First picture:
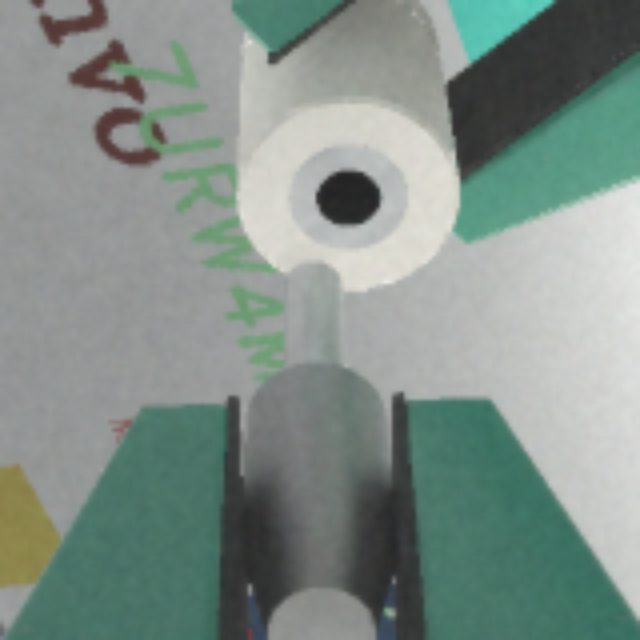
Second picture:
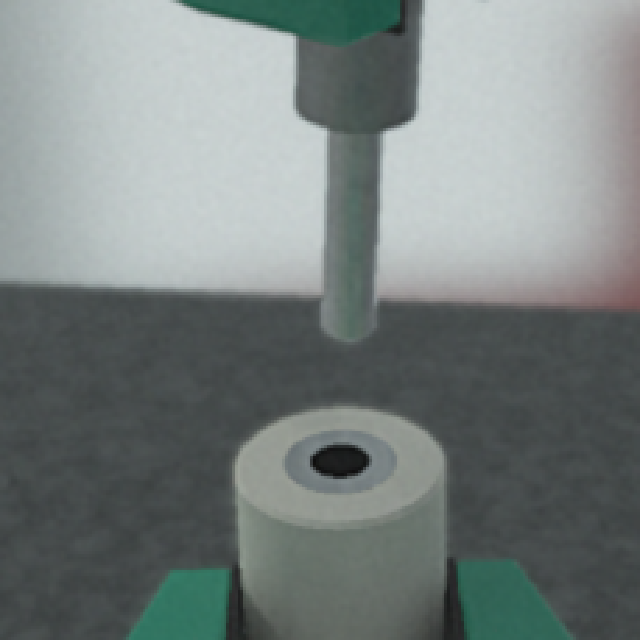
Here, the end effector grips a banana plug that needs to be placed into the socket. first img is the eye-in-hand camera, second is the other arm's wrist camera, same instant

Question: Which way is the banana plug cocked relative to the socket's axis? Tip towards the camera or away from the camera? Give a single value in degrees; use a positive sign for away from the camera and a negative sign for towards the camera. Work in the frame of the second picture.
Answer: 2.5
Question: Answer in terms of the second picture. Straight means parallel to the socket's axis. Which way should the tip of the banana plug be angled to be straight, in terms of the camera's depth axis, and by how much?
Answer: Toward the camera, 2.5°
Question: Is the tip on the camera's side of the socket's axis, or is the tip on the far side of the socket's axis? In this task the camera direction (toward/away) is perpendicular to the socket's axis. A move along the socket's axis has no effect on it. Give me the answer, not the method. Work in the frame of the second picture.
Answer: Far side
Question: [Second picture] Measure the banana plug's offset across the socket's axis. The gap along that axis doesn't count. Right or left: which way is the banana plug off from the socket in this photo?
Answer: It's off to the right.
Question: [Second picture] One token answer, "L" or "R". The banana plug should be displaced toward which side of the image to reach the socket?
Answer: L
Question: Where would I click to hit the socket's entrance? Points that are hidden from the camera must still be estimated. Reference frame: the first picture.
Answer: (348, 197)
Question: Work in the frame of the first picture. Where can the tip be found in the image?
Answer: (313, 283)
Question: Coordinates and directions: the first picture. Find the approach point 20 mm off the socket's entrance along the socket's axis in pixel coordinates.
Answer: (357, 353)
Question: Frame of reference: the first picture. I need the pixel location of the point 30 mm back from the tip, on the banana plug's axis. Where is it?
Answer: (319, 540)
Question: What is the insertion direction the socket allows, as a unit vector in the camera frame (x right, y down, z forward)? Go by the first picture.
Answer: [0.00, -0.44, 0.90]
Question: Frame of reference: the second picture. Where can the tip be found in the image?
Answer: (348, 332)
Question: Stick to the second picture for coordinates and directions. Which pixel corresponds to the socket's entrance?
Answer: (340, 461)
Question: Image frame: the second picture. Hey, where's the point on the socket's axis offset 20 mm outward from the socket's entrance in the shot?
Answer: (333, 221)
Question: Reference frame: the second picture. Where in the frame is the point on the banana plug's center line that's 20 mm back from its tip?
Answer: (357, 81)
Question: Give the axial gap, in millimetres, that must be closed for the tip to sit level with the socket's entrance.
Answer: 9.6 mm
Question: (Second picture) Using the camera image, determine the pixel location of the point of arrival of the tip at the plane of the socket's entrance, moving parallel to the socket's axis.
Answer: (351, 440)
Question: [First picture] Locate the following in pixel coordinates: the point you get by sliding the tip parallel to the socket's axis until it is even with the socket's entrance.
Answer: (311, 213)
